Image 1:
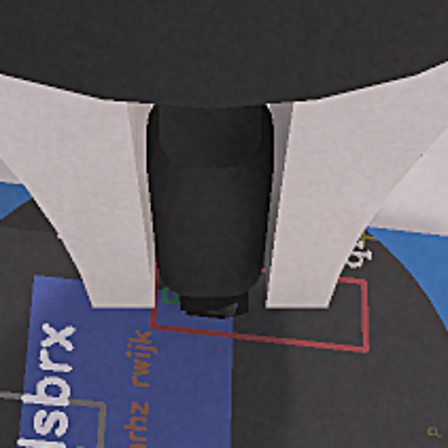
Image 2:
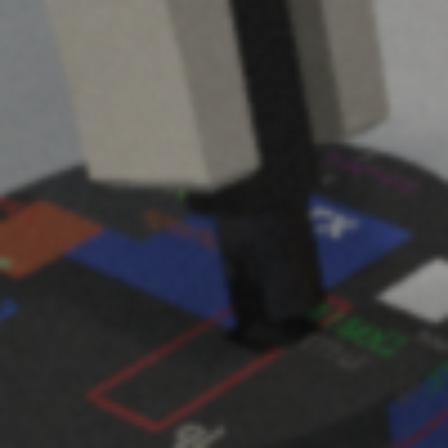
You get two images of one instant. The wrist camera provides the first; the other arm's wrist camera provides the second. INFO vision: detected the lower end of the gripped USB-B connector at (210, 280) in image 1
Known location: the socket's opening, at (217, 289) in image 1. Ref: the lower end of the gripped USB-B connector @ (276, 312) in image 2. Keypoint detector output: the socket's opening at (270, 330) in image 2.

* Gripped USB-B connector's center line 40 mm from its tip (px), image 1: (210, 143)
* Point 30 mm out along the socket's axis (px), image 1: (265, 136)
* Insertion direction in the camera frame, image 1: [-0.17, 0.42, 0.89]
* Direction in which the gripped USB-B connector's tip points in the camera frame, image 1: [0.00, 0.19, 0.98]
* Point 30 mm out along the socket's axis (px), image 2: (231, 74)
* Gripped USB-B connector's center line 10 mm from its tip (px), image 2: (259, 220)
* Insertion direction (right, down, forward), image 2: [0.06, 0.88, 0.48]
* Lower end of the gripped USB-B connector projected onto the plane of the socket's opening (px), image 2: (278, 325)
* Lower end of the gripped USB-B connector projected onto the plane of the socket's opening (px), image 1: (208, 287)

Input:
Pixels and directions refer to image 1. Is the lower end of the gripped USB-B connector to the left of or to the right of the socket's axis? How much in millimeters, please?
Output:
Left, 1 mm

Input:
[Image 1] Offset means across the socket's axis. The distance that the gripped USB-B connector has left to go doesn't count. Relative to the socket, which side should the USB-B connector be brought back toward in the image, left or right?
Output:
Right

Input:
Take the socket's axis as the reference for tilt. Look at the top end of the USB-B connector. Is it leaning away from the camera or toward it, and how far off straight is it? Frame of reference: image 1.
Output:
Toward the camera, 16 degrees

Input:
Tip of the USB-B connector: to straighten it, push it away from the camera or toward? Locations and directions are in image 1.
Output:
Toward
